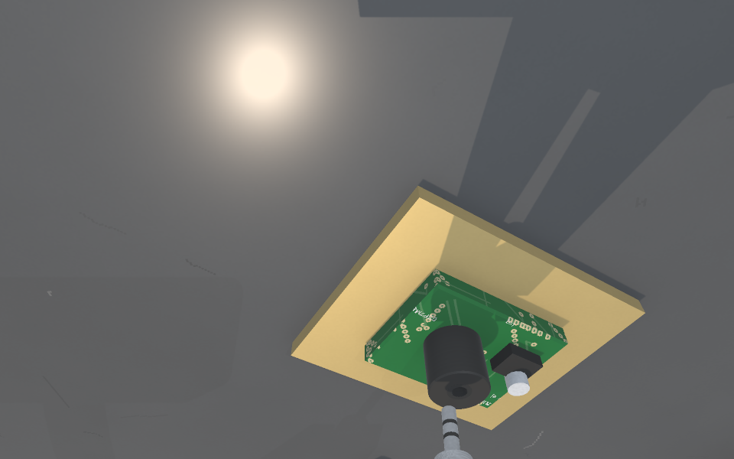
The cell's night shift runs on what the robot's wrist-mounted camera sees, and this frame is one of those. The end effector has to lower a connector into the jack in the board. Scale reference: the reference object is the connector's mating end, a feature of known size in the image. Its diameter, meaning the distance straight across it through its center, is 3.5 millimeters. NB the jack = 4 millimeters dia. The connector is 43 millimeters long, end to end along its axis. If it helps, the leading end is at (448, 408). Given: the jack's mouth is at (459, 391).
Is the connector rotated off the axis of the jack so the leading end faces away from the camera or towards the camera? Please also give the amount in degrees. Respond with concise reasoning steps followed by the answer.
If it were straight, the connector would be seen about 56° from end-on
It's seen about 53° from end-on
Its rear end leans 56 - 53 = 3° towards the camera, so its leading end points away from the camera
So: Away, 3°
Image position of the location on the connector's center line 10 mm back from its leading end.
(451, 445)
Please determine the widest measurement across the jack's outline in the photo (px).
16 px
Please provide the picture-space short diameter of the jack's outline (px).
10 px
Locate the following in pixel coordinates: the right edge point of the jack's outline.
(467, 390)
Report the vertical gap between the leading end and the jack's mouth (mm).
4.7 mm
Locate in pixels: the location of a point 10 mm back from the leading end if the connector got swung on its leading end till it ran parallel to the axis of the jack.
(453, 446)
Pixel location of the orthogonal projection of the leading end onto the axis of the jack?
(462, 408)
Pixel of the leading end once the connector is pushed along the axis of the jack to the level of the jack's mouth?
(446, 392)
